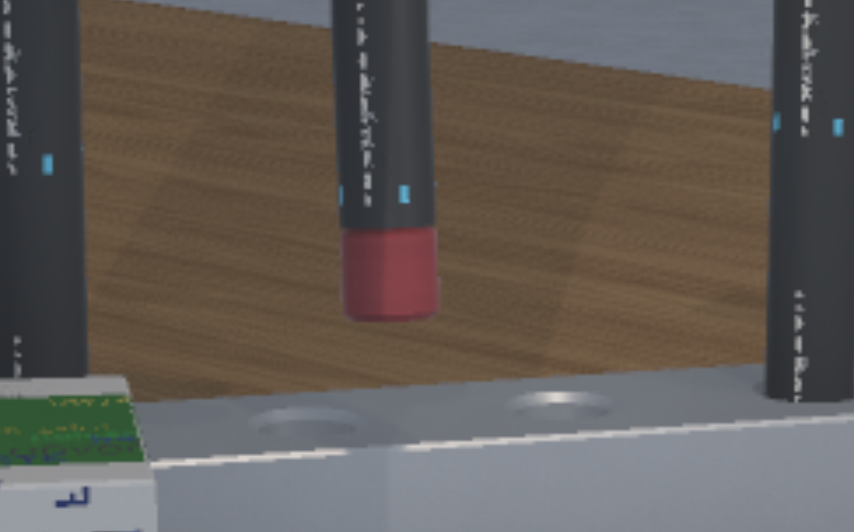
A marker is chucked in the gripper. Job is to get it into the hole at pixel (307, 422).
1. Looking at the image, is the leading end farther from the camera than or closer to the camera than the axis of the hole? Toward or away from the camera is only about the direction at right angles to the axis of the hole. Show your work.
Leading end at [391, 319], hole at [307, 422]
Gap along the axis ≈ 18.3 mm
Pushed straight in, it lands at [391, 446]
Its miss has a component of 25.3 px closer to the camera
Scale that way ≈ 1.77 px/mm
Offset = 25.3 / 1.77 = 14.3 mm
Answer: closer
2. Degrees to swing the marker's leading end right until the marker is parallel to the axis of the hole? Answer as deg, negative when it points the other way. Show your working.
Leading end at [391, 319]
30 mm back along its center line: [383, 101]
If it were straight, that would be at [390, 104]
The difference has a component of 7.2 px left
At about 7.3 px/mm, that's 7.2 / 7.3 = 1.0 mm
Its rear end leans asin(1.0 / 30) = 2° that way, so its leading end points right
Answer: -2
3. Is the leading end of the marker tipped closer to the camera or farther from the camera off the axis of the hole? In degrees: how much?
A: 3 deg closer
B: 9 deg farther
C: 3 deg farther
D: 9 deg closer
D
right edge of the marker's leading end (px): [432, 317]
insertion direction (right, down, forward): [0.00, 0.96, 0.28]
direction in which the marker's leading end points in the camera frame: [0.03, 0.99, 0.13]
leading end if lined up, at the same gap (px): [306, 297]
